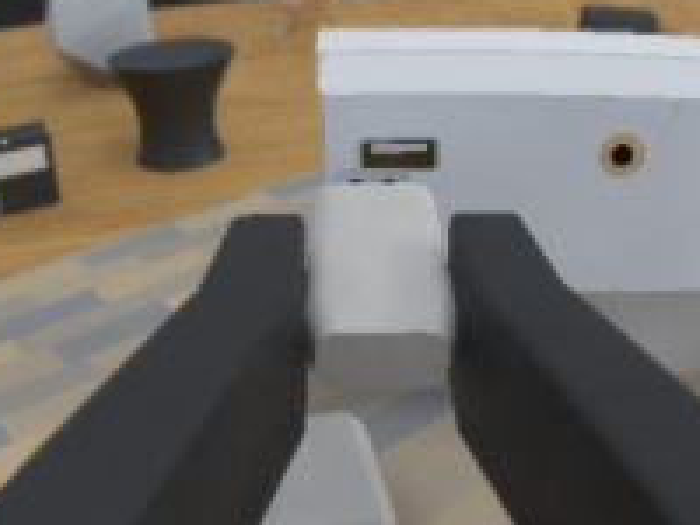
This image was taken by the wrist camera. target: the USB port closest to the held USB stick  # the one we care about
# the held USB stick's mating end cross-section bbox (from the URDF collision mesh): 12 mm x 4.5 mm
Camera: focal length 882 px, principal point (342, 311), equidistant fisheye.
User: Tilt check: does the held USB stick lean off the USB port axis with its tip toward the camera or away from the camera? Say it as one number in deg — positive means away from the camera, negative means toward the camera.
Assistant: 0.0
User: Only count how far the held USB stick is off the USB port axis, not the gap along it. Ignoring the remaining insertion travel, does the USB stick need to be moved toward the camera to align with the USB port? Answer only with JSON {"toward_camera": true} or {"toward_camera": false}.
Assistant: {"toward_camera": true}
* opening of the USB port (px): (399, 154)
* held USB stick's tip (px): (371, 180)
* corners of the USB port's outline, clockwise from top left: (362, 141), (436, 140), (435, 167), (363, 168)
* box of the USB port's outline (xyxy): [362, 140, 436, 168]
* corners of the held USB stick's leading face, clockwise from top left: (335, 168), (407, 167), (407, 192), (335, 193)
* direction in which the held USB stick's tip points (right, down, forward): [0.00, -0.52, 0.86]
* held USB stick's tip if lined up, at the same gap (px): (401, 166)
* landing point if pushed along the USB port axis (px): (370, 168)
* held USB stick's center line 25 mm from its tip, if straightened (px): (375, 248)
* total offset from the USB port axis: 5.6 mm
